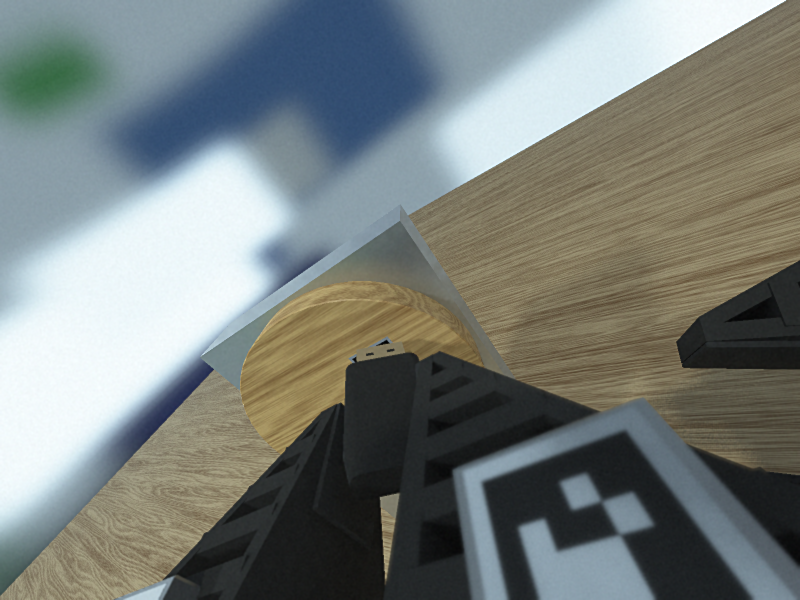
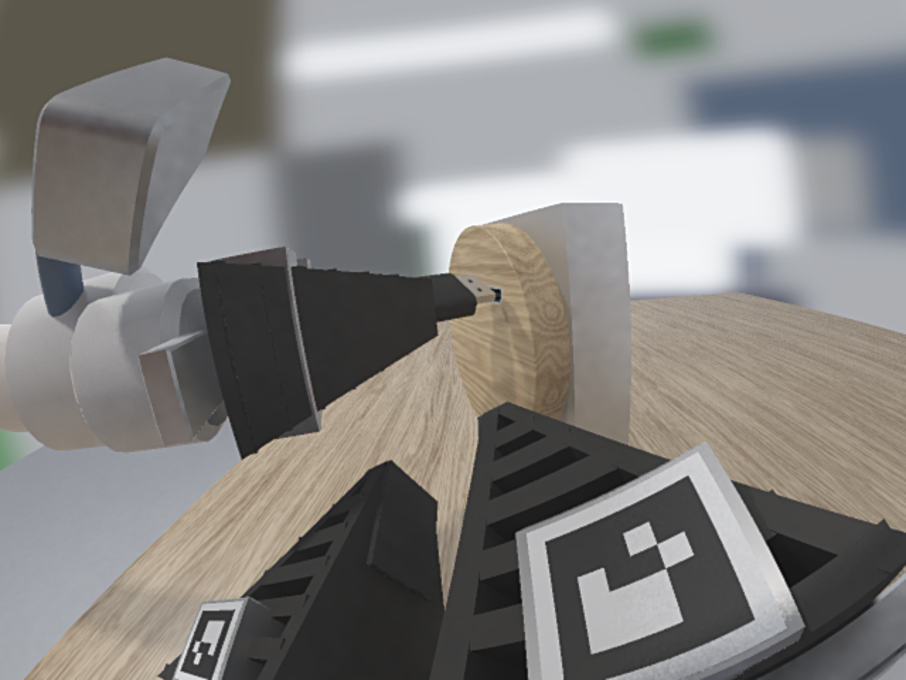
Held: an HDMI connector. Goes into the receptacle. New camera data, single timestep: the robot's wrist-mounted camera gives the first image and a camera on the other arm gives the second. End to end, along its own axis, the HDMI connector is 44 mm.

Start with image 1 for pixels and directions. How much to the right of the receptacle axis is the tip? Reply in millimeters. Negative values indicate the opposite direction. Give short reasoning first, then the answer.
Tip at (380, 351), receptacle at (373, 354)
Gap along the axis ≈ 5.4 mm
Pushed straight in, it lands at (381, 340)
Its miss has a component of 6.3 px to the right
Scale that way ≈ 3.05 px/mm
Offset = 6.3 / 3.05 = 2.1 mm
=> 2.1
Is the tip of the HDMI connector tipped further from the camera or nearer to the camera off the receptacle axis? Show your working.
Tip at (380, 351)
30 mm back along its center line: (391, 422)
If it were straight, that would be at (371, 433)
The difference has a component of 11.4 px nearer to the camera
At about 3.1 px/mm, that's 11.4 / 3.1 = 3.7 mm
Its back end leans asin(3.7 / 30) = 7° that way, so its tip points further from the camera
=> further
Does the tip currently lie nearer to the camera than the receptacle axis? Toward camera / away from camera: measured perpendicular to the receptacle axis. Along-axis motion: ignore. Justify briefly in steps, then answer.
Image 1: tip at (380, 351), receptacle at (373, 354)
Image 2: tip at (484, 289), receptacle at (493, 294)
Let g be the gap along the axis, d the offset away from image 1's camera, and s the offset to the right in image 1
s ≈ 2.1 mm
In image 1 it looks -1.2 mm out along the axis: 0.62 g + 0.79 d - 0.01 s = -1.2
In image 2 it looks 2.9 mm out along the axis: 0.92 g + 0.28 d - 0.26 s = 2.9
Solving: g = 5.5 mm, d = -5.8 mm
=> yes
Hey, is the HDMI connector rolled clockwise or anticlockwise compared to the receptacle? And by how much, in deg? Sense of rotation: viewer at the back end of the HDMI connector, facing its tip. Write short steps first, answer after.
Across its tip, its midline runs from (357, 355) to (402, 347)
Matched to the receptacle, that would run from (362, 363) to (398, 338)
So it's rolled about 27° clockwise
=> clockwise, 27 degrees
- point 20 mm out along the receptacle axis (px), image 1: (367, 399)
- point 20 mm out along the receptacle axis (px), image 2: (441, 302)
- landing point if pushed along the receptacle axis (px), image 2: (498, 287)
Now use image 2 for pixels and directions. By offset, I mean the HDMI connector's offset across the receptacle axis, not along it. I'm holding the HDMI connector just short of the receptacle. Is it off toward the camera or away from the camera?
It's off toward the camera.
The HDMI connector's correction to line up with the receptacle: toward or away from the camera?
Away
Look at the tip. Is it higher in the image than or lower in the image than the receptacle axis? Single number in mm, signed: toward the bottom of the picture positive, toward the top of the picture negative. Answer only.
-2.3
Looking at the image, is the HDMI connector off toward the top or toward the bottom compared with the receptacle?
It's off toward the top of the image.
